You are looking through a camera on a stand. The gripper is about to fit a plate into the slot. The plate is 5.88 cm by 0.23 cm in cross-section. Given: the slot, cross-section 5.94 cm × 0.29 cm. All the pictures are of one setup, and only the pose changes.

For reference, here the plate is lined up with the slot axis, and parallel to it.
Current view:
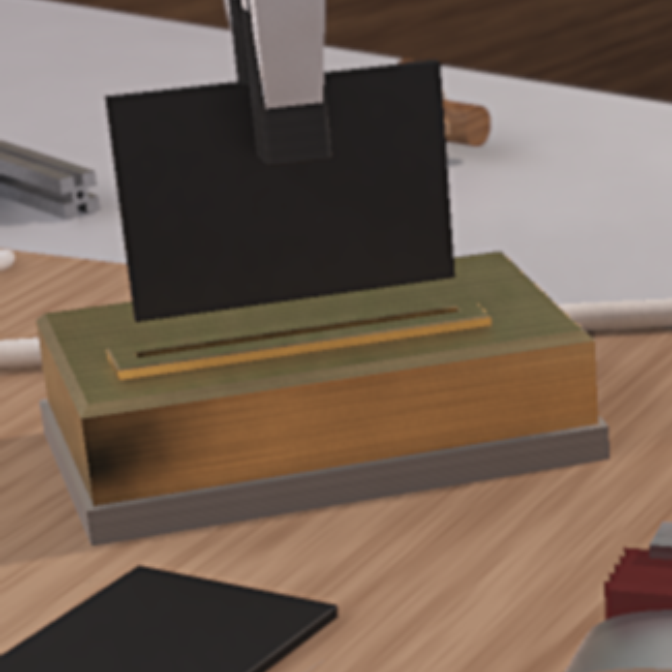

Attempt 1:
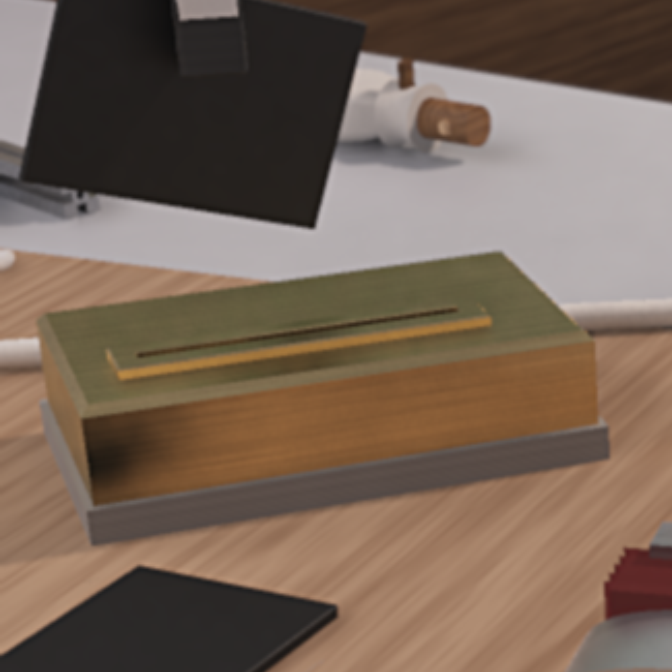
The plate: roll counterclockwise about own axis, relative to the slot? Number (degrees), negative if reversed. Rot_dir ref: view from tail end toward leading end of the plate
+14

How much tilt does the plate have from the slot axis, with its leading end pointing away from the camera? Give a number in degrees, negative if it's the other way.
-5

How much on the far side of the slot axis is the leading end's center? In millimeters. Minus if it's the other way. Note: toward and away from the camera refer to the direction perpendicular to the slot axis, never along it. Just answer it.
+18.1
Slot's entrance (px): [301, 331]
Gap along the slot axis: 19.8 mm

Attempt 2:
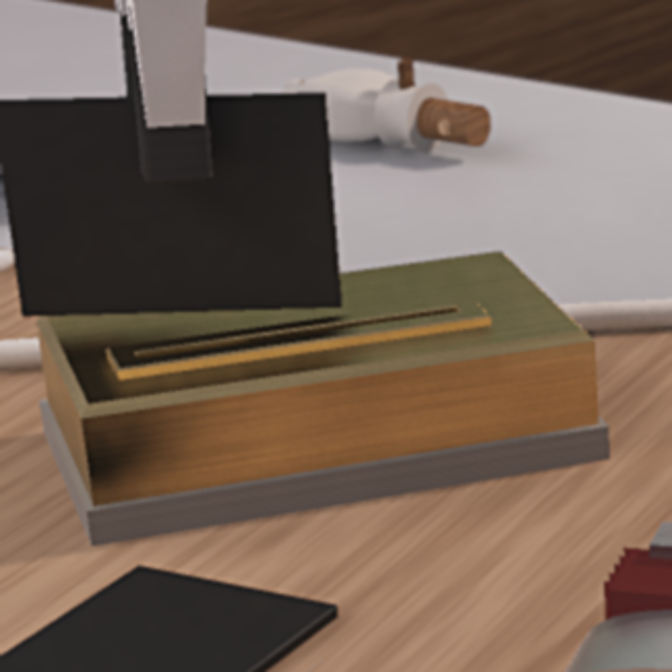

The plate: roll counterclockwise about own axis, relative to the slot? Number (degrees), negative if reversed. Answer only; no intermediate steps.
-17

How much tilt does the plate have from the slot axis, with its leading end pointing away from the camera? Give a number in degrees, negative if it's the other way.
0

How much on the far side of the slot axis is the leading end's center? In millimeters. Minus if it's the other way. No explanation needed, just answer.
+15.3
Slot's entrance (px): [301, 331]
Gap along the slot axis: 0.5 mm

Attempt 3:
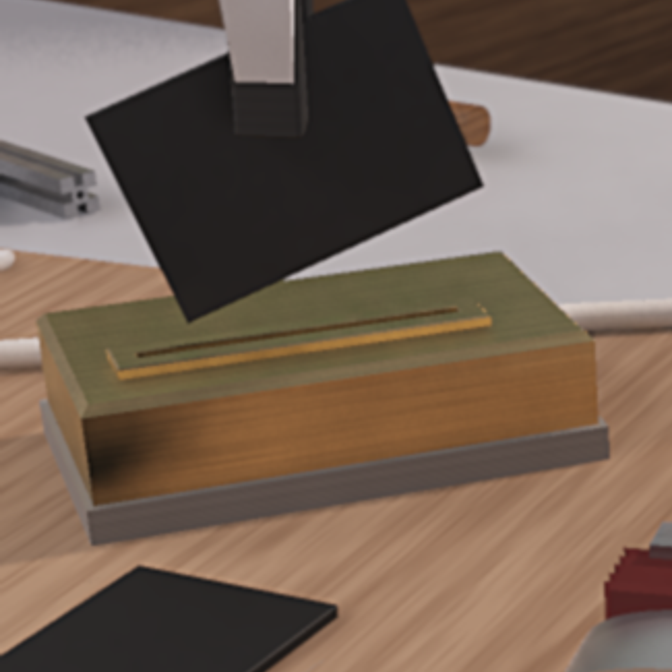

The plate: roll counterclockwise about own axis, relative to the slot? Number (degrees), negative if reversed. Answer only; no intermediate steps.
-3

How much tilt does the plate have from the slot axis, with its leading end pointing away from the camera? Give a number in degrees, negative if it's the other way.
+1
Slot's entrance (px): [301, 331]
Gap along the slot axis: 14.3 mm
